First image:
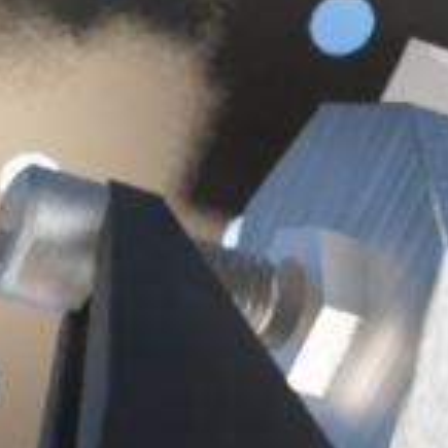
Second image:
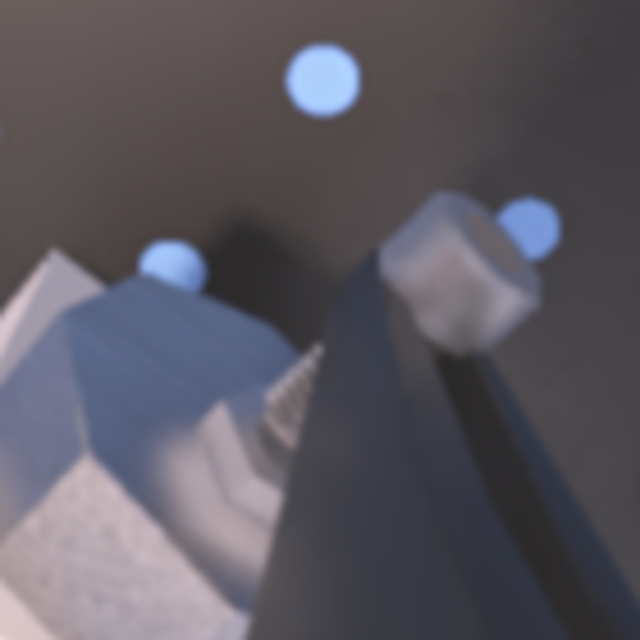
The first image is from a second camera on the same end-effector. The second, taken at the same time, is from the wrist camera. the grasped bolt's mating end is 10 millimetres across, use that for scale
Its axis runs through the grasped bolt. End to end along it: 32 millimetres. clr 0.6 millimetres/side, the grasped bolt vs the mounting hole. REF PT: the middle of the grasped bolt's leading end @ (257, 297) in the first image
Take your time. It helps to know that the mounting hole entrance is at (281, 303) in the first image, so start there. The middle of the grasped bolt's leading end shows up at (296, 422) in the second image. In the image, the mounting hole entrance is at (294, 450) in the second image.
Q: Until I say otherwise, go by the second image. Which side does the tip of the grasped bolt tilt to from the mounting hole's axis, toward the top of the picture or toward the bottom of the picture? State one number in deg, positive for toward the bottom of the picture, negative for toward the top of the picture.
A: -2.3
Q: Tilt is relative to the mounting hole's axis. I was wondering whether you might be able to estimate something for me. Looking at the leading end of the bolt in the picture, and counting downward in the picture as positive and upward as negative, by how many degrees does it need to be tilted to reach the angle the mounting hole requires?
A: +2.3°
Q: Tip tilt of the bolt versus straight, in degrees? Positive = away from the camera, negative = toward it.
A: +3.3°
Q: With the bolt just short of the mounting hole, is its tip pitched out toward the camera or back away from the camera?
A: Back away from the camera
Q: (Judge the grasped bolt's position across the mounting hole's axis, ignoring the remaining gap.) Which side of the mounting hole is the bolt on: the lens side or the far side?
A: the far side
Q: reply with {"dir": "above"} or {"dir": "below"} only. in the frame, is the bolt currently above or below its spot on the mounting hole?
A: {"dir": "above"}
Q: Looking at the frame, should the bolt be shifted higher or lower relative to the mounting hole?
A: Lower
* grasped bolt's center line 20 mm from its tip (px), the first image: (102, 254)
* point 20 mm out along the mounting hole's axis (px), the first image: (121, 255)
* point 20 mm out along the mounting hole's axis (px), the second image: (414, 336)
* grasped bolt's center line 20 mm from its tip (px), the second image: (416, 314)
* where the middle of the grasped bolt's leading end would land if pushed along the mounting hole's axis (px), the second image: (286, 431)
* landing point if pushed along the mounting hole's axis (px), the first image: (271, 301)
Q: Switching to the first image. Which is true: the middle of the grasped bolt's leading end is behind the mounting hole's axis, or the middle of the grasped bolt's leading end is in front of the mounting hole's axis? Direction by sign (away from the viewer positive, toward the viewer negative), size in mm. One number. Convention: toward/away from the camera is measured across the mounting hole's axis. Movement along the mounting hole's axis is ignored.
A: 3
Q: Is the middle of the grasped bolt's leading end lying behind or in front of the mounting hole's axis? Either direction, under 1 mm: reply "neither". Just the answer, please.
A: behind
